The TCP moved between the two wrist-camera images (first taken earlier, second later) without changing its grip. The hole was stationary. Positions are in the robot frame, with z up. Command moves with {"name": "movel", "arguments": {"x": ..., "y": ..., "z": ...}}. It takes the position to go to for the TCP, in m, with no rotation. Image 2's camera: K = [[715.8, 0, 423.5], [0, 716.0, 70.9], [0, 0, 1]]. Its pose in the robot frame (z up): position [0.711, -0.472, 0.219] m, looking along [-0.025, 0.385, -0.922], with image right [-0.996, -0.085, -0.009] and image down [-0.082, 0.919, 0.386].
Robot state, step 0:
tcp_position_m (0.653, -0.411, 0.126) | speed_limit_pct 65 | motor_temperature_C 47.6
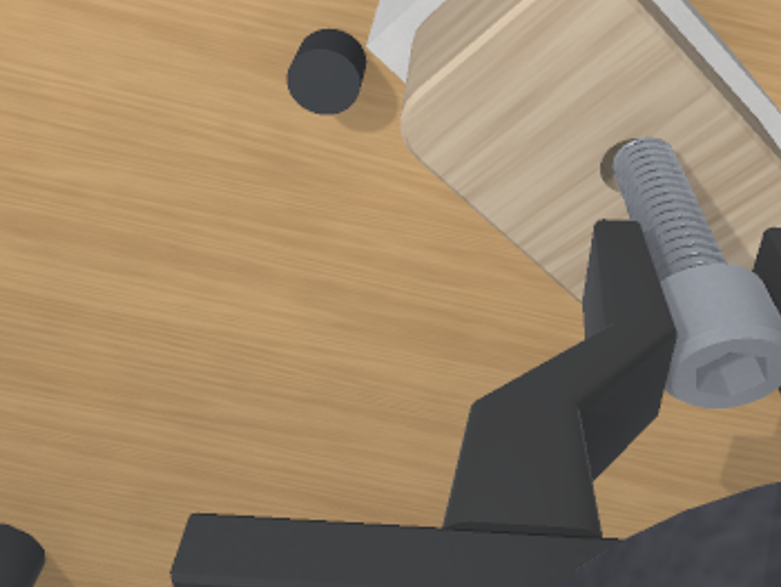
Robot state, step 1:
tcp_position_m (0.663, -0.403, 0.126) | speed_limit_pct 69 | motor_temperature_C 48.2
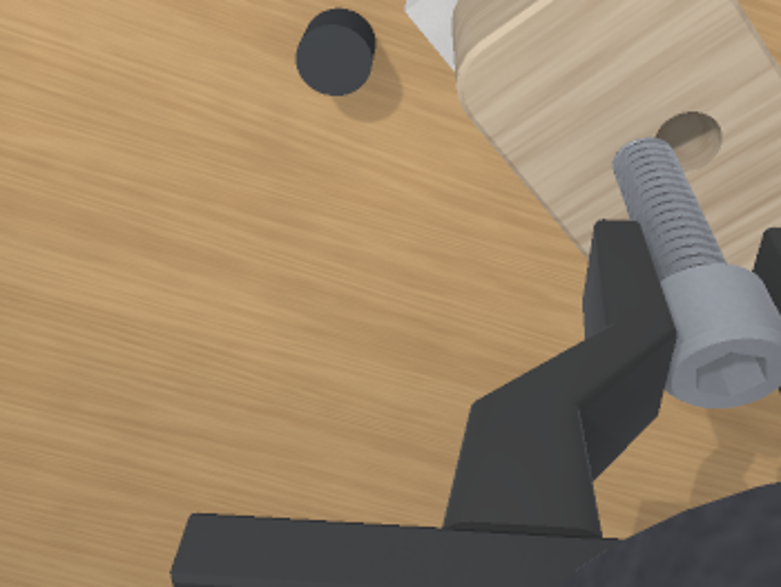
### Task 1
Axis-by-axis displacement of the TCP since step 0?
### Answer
(0.010, 0.008, 0.000)
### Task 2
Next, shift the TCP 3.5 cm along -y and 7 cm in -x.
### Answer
{"name": "movel", "arguments": {"x": 0.593, "y": -0.438, "z": 0.126}}
